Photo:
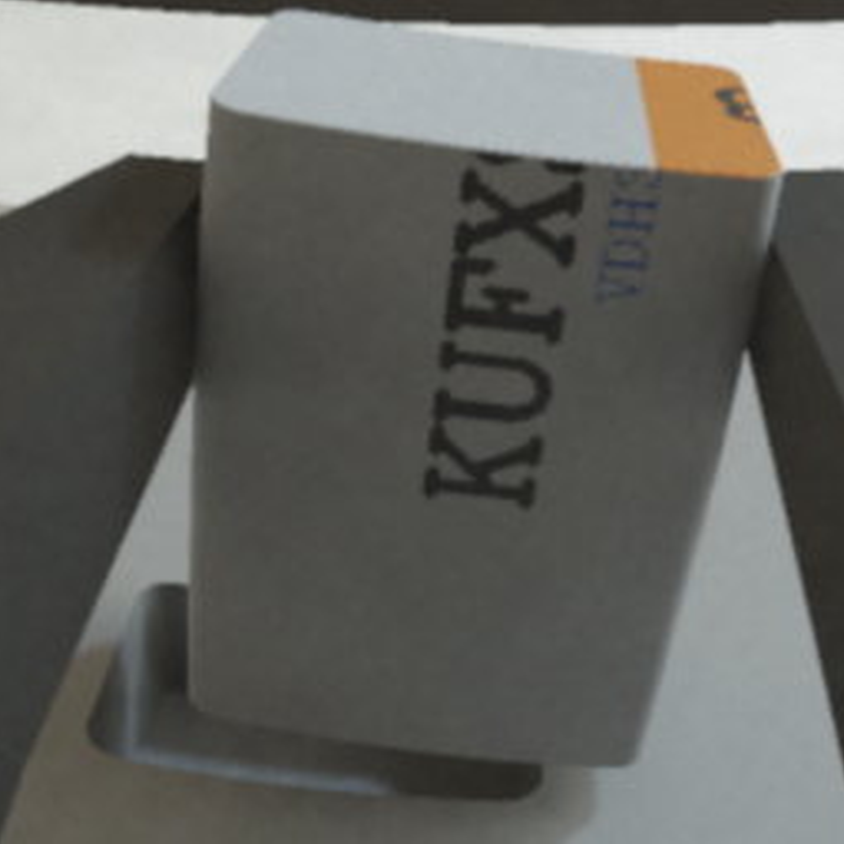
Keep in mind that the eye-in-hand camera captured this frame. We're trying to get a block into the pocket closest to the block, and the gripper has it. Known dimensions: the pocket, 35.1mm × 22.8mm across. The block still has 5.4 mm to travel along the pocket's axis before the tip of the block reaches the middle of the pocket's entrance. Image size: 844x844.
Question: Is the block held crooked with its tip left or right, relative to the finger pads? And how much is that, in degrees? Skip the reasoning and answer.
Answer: Left, 7°

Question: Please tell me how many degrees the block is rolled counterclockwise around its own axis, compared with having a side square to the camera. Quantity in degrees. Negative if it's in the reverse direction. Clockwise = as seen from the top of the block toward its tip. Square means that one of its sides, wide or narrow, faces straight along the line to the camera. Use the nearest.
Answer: 0

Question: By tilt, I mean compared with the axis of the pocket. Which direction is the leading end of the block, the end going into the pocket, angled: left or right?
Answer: left

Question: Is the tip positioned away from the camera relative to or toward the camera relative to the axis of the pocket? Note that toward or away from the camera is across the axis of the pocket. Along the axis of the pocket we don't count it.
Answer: Toward

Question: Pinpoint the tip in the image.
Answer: (425, 658)

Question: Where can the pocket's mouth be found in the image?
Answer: (323, 689)

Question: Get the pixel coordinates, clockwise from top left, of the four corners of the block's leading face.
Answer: (241, 545), (632, 596), (645, 771), (181, 710)

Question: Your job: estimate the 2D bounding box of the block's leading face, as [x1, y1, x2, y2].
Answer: [181, 545, 645, 771]

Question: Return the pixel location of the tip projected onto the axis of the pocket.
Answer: (322, 647)

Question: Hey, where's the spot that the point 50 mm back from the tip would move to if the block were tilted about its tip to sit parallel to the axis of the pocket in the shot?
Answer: (451, 101)

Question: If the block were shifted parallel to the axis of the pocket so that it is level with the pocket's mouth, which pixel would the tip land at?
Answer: (423, 700)
